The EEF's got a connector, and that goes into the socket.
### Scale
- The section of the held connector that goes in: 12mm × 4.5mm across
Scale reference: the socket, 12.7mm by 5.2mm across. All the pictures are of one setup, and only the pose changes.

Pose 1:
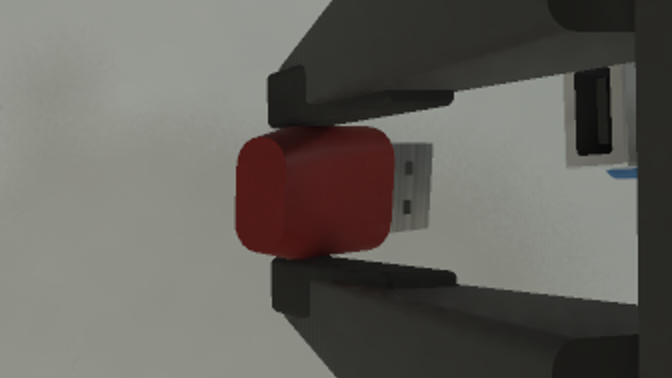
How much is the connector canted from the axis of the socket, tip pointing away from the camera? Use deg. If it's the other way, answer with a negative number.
6

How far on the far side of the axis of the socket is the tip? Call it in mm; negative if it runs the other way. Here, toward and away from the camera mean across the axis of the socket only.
9.1

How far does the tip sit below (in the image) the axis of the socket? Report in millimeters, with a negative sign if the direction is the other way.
10.7
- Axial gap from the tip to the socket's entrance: 26.4 mm

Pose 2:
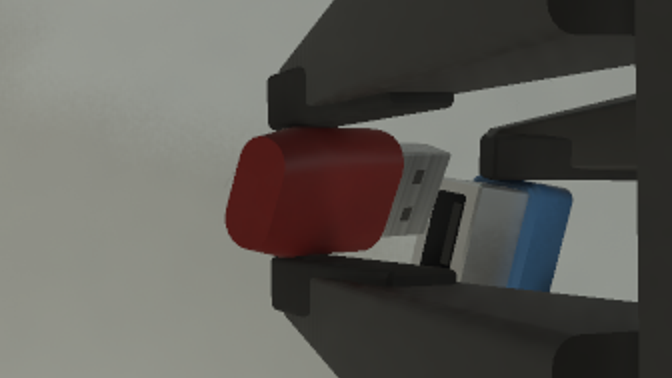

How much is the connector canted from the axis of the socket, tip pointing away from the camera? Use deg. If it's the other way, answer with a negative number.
0

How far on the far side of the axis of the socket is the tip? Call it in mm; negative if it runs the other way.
-6.2

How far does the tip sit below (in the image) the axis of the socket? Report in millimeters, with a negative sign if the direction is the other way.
-5.9
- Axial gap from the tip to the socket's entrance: 14.6 mm

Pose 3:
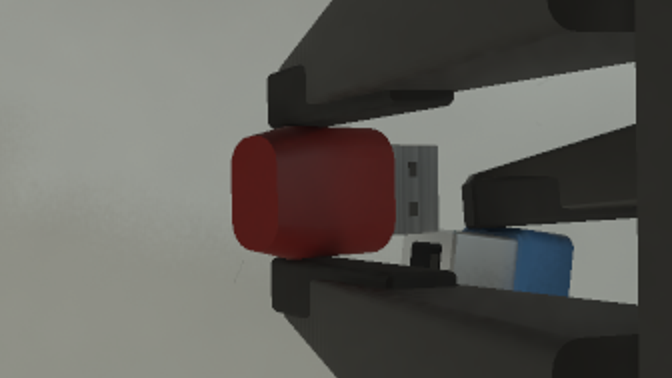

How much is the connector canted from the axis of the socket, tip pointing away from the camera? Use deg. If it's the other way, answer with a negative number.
6

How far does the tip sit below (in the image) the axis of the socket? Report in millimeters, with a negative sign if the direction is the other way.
-13.6
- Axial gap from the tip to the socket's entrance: 1.1 mm

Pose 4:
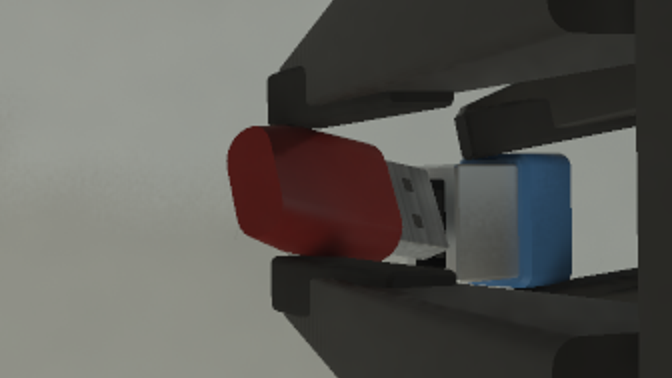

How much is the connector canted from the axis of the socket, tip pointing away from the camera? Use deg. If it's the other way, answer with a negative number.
4

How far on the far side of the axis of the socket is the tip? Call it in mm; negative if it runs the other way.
-1.3

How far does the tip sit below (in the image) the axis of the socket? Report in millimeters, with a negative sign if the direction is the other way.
-1.3
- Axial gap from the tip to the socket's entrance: 2.4 mm
